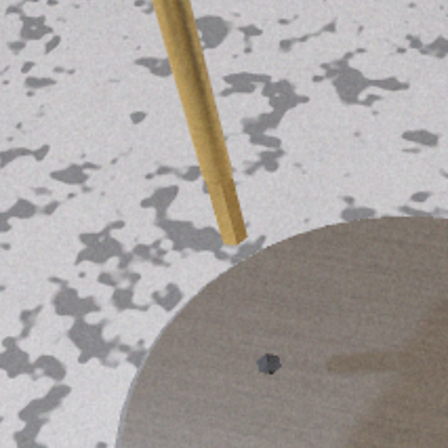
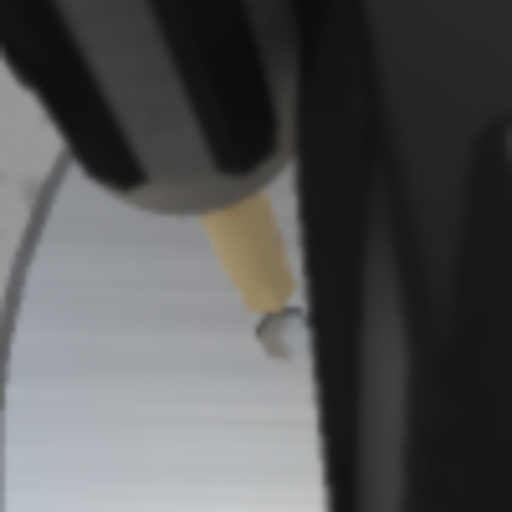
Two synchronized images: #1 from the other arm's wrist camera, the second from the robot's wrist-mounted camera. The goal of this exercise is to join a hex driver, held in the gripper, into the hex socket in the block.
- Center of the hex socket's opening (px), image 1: (269, 363)
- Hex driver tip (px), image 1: (234, 236)
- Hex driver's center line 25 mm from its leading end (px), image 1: (186, 58)
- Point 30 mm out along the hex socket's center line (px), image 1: (241, 215)
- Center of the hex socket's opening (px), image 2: (284, 332)
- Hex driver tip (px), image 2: (265, 286)
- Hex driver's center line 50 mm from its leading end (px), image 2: (194, 108)
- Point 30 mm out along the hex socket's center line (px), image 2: (283, 260)
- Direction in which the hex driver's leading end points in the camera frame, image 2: [0.11, 0.39, 0.91]
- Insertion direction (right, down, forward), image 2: [0.06, 0.39, 0.92]
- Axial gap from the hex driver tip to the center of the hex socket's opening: 27.2 mm
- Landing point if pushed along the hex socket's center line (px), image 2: (268, 349)
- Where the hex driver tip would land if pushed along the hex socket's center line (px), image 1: (260, 368)
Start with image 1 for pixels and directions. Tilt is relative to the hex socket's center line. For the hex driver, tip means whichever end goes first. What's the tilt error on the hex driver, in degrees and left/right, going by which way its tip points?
3° right
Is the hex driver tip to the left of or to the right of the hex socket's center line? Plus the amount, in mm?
Left, 1.4 mm
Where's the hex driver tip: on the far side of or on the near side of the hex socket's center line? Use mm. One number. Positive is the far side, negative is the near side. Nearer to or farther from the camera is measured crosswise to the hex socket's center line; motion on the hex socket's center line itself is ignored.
-0.5
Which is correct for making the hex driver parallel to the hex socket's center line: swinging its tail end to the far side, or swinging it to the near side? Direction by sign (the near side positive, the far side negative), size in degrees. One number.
1
